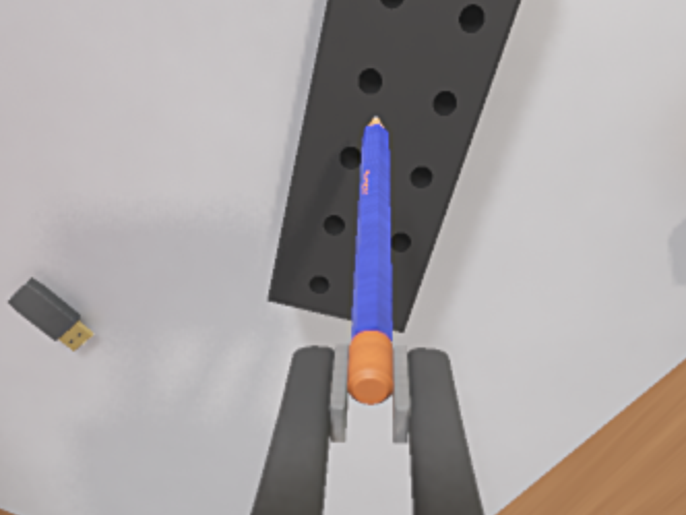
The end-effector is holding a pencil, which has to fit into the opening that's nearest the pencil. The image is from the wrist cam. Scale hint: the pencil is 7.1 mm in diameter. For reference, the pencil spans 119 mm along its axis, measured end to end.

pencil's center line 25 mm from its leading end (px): (375, 151)

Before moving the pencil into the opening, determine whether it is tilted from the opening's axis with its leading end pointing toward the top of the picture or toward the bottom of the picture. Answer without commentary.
up

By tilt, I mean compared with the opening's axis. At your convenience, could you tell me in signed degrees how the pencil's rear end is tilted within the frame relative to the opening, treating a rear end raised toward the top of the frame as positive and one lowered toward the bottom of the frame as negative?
-3°
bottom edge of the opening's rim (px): (370, 94)
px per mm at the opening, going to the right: 3.2
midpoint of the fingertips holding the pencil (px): (370, 361)
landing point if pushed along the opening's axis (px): (376, 86)

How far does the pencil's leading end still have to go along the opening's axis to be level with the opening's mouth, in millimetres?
Unclear from nearly end-on: probably 27 to 52 mm. A side view would help.
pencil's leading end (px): (375, 117)
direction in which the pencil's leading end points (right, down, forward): [0.01, -0.66, 0.75]
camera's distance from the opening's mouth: 24.3 cm
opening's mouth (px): (370, 81)
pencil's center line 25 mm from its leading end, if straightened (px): (375, 147)

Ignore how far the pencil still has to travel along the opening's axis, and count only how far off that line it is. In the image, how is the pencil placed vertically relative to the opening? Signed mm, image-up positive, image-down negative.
-1 mm
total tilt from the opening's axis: 3 deg
